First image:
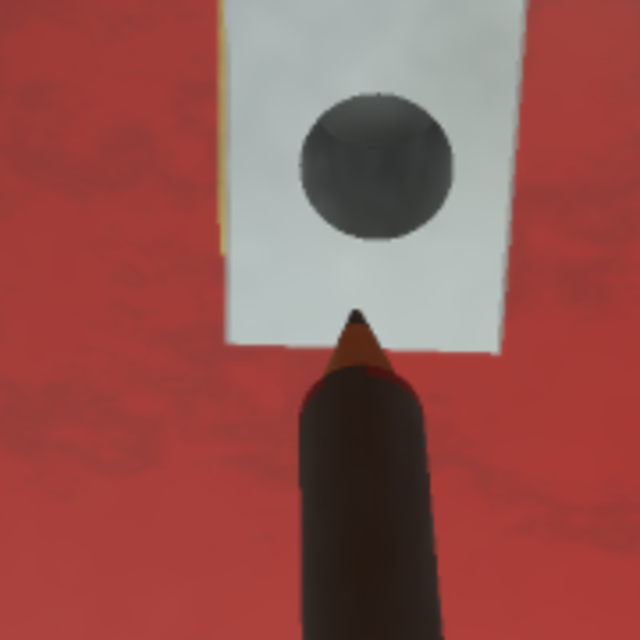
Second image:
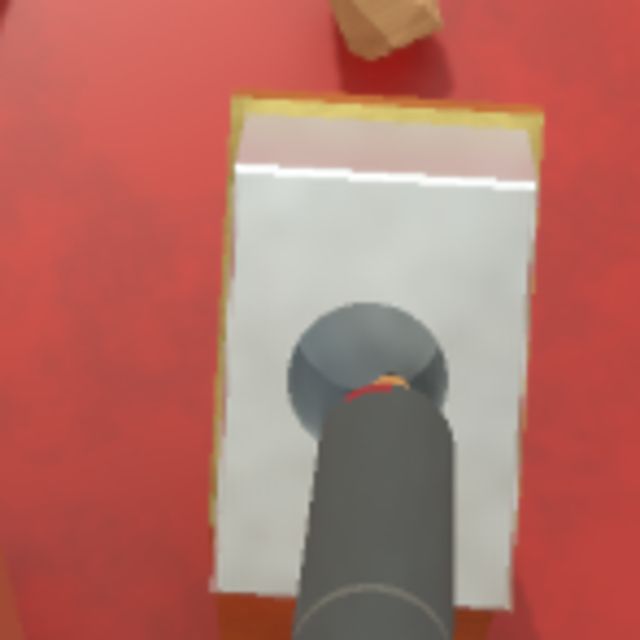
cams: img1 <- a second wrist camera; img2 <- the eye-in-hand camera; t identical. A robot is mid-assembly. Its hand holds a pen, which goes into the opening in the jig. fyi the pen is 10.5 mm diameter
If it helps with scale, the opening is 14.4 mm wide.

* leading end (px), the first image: (356, 314)
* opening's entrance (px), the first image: (376, 168)
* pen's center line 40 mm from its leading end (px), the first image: (368, 559)
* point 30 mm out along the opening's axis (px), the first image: (380, 323)
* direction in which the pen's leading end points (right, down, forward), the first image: [-0.05, -0.66, 0.75]
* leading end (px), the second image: (391, 376)
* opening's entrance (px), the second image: (367, 380)
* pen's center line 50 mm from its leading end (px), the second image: (375, 597)
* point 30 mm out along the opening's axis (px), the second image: (364, 492)
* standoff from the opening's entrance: 18 mm
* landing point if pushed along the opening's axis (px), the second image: (391, 319)
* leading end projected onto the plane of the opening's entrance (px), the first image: (355, 225)

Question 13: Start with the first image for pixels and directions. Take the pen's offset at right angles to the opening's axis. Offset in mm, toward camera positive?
-6 mm

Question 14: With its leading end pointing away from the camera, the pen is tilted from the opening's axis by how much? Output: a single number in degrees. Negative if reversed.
0

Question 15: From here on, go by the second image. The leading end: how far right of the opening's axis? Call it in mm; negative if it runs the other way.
2

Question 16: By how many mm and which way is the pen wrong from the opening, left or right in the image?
2 mm right
